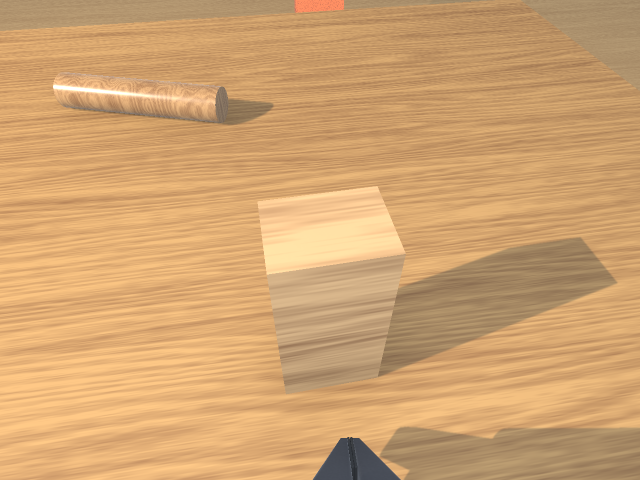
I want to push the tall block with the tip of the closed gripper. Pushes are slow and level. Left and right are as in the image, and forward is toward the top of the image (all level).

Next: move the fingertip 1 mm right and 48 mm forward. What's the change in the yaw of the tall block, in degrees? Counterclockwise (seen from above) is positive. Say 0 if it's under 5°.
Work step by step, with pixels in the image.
The push goes from [349, 450] to [345, 329].
In the image, it goes mostly up.
The center of mass is at [326, 302]. Projected to the push's height, it's at [325, 339].
The push's line passes right of the center of mass.
Pushing up, right of the center of mass, turns it counterclockwise.
Answer: 35
